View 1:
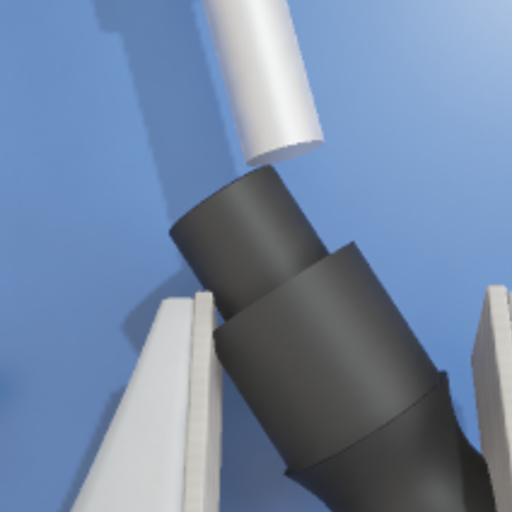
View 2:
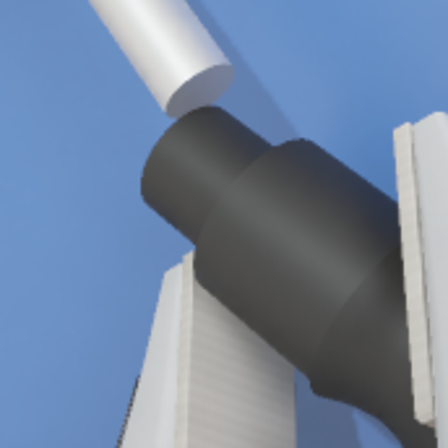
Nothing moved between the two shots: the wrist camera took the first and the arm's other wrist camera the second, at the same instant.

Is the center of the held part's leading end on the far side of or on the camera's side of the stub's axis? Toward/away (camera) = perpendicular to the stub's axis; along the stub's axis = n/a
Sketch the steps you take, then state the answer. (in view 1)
View 1: leading end at (219, 198), stub at (285, 153)
View 2: leading end at (185, 157), stub at (200, 92)
Let g be the gap along the axis, d the offset away from view 1's camera, and s the offset to the right in view 1
s ≈ -9.6 mm
In view 1 it looks 3.3 mm out along the axis: 0.99 g + 0.17 d + 0.01 s = 3.3
In view 2 it looks -6.5 mm across the axis (right is positive): 0.57 d + 0.82 s = -6.5
Solving: g = 3.0 mm, d = 2.4 mm
=> far side
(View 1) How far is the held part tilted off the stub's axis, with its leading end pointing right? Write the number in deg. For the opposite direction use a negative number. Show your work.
Leading end at (219, 198)
30 mm back along its center line: (346, 394)
If it were straight, that would be at (279, 423)
The difference has a component of 72.3 px right
At about 7.8 px/mm, that's 72.3 / 7.8 = 9.3 mm
Its tail end leans asin(9.3 / 30) = 18° that way, so its leading end points left
=> -18
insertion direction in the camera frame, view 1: [-0.26, -0.97, 0.04]
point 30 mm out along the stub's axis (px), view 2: (335, 284)
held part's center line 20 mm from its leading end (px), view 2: (294, 243)
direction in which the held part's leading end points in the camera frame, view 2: [-0.68, -0.55, 0.48]
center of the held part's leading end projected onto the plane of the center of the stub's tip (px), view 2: (173, 139)
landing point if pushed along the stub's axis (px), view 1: (213, 176)
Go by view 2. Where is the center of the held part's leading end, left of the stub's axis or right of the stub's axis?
left
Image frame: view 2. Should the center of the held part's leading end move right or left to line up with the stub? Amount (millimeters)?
6.3 mm right
